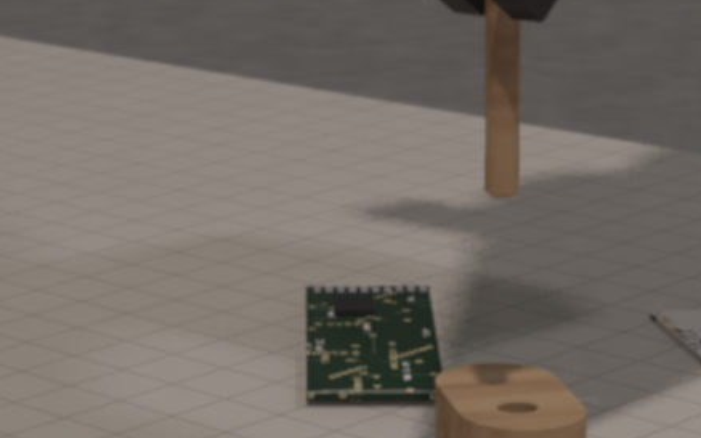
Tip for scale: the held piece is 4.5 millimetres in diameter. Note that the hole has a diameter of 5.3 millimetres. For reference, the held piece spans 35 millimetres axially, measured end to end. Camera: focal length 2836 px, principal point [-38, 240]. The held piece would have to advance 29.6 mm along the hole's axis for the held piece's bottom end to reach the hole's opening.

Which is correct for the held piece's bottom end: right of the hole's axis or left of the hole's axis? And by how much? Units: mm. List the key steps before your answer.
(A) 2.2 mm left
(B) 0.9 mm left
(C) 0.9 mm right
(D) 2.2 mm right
Tip at [501, 195], hole at [517, 406]
Gap along the axis ≈ 29.6 mm
Pushed straight in, it lands at [500, 408]
Its miss has a component of 16.5 px left
Scale that way ≈ 7.55 px/mm
Offset = 16.5 / 7.55 = 2.2 mm
So: A
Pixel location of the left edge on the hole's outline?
[497, 406]
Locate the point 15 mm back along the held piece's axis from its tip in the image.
[502, 84]
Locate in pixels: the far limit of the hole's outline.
[517, 400]
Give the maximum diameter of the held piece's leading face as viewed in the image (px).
24 px
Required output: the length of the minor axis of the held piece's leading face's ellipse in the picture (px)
6 px
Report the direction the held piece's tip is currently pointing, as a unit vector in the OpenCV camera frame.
[0.04, 0.97, 0.25]
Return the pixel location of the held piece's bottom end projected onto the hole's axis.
[518, 193]
